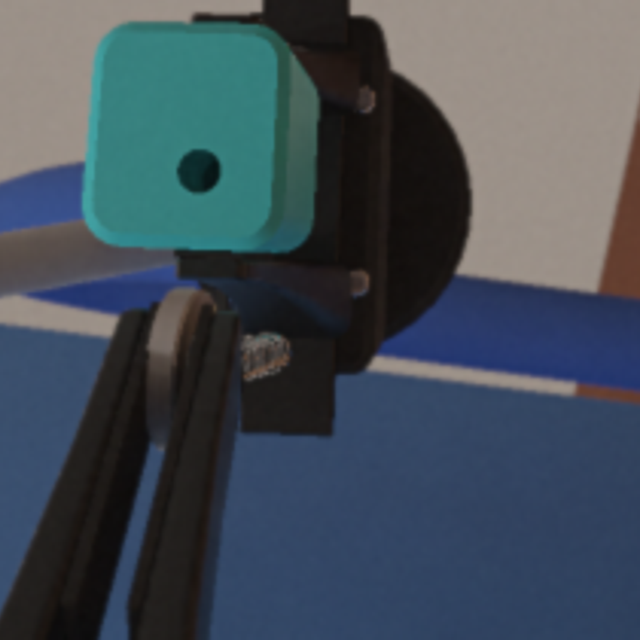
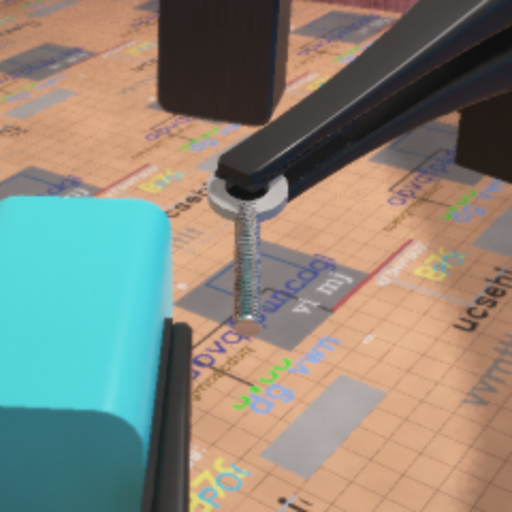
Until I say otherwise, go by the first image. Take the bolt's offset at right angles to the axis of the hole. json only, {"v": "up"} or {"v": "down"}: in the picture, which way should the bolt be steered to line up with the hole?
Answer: {"v": "up"}
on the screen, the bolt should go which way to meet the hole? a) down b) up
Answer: b
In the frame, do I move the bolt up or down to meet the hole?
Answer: up
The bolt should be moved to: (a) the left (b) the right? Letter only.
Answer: a
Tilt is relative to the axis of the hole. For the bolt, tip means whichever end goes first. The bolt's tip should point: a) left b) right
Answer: a
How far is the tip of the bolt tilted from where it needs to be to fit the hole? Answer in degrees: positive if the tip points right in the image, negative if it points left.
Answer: +8°
